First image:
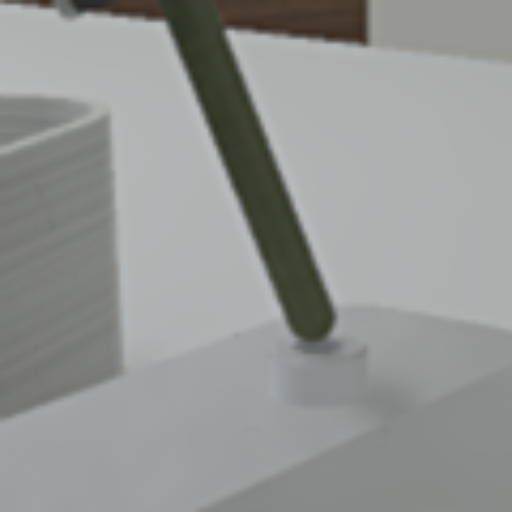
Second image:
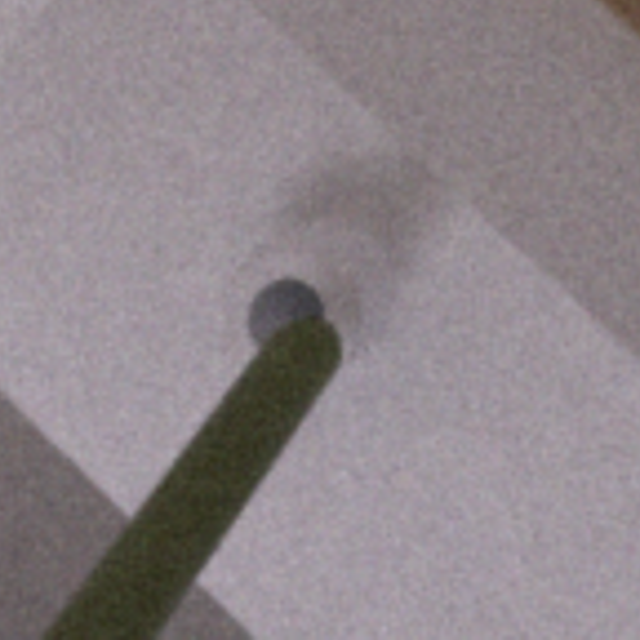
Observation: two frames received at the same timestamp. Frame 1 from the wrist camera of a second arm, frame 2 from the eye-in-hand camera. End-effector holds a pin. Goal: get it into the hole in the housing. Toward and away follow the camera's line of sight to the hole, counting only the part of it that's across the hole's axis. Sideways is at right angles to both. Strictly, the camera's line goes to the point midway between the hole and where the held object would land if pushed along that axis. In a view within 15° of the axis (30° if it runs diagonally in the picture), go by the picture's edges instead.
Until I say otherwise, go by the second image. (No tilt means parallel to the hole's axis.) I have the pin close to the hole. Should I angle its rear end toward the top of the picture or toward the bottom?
Top
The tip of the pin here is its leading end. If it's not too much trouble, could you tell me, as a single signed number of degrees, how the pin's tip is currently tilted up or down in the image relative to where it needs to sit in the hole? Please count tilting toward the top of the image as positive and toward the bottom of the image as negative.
+16.5°
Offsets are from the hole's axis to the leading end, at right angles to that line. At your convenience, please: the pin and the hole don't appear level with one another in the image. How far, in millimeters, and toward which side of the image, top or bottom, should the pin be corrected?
Toward the top, 2 mm
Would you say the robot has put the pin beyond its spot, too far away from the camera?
No
